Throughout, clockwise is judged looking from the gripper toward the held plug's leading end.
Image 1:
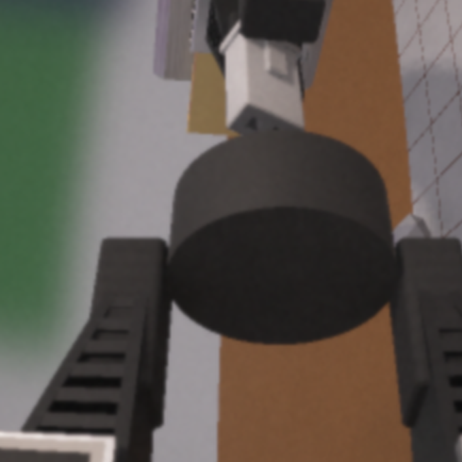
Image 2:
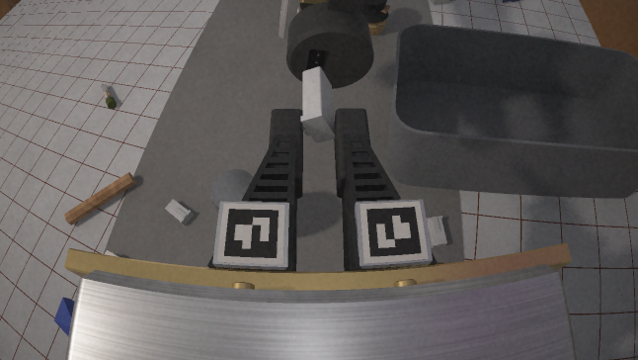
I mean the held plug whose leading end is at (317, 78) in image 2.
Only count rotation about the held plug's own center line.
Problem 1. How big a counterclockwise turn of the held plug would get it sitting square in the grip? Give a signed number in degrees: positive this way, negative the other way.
-24
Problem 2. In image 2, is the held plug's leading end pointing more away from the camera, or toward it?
Away
